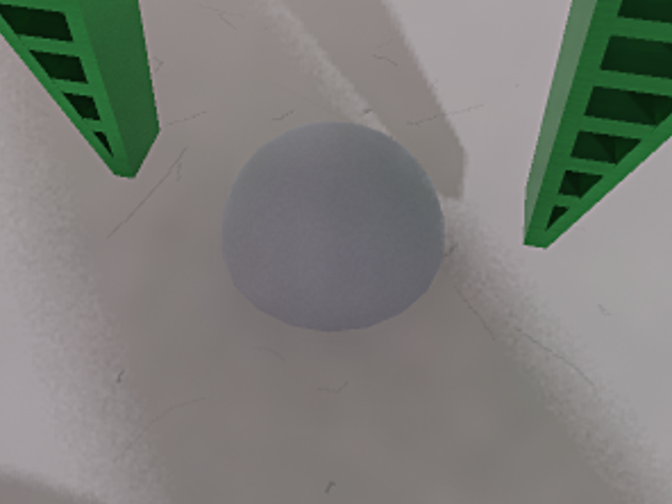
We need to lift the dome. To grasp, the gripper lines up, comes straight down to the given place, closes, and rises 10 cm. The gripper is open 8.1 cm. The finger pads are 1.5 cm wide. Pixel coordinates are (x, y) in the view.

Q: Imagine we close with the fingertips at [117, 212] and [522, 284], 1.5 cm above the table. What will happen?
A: It slips out of the fingers as they lift.
